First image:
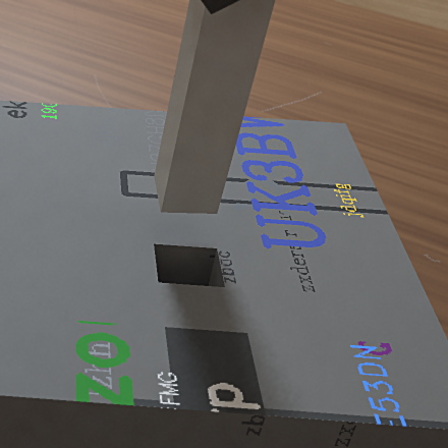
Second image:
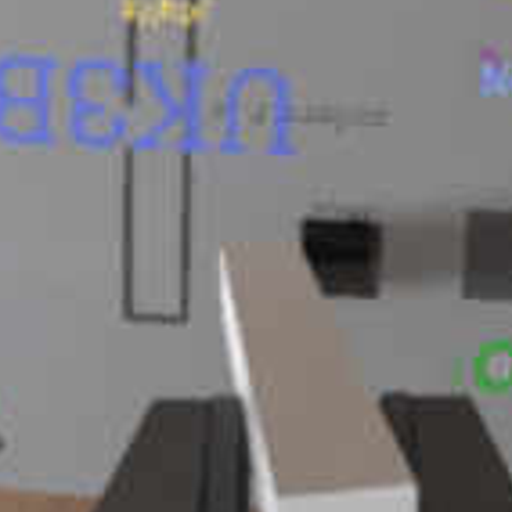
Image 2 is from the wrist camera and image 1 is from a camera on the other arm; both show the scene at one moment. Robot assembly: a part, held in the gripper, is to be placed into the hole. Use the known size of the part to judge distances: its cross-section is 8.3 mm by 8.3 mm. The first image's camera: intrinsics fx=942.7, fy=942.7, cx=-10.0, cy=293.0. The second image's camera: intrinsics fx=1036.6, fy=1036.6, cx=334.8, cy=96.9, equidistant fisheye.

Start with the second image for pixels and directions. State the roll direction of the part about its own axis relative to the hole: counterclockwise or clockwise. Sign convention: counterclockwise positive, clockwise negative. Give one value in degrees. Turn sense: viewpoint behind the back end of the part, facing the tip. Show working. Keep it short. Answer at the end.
Across its tip, its midline runs from (221, 278) to (296, 274)
Matched to the hole, that would run from (221, 276) to (296, 277)
So it's rolled about 4° counterclockwise
=> 4

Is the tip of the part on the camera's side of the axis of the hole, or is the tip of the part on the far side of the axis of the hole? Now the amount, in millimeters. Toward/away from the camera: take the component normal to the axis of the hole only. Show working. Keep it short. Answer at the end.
The second image: tip at (258, 276), hole at (340, 259)
The first image: tip at (184, 194), hole at (188, 265)
Let g be the gap along the axis, d the offset away from the second image's camera, and s the offset to the right in the second image
s ≈ -9.3 mm
In the second image it looks 0.7 mm out along the axis: 0.28 g + 0.95 d + 0.13 s = 0.7
In the first image it looks 10.2 mm out along the axis: 0.81 g - 0.15 d - 0.56 s = 10.2
Solving: g = 6.2 mm, d = 0.2 mm
=> Far side, 0.2 mm

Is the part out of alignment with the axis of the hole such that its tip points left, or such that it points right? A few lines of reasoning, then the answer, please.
Tip at (258, 276)
50 mm back along its center line: (330, 496)
If it were straight, that would be at (230, 497)
The difference has a component of 99.4 px right
At about 15.43 px/mm, that's 99.4 / 15.43 = 6.4 mm
Its back end leans asin(6.4 / 50) = 7° that way, so its tip points left
=> Left
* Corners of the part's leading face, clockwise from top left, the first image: (154, 176), (208, 177), (217, 213), (160, 212)
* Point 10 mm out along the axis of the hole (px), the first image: (200, 207)
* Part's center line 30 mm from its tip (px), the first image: (227, 12)
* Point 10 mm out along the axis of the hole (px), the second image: (344, 284)
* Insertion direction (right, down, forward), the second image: [-0.03, -0.12, 0.99]
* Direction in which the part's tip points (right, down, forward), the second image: [-0.16, -0.12, 0.98]
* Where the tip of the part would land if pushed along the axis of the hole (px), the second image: (261, 261)
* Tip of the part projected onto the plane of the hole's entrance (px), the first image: (178, 228)

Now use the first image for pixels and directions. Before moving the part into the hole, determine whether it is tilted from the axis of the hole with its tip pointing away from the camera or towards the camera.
Away

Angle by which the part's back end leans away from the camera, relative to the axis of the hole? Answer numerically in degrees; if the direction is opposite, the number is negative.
-7
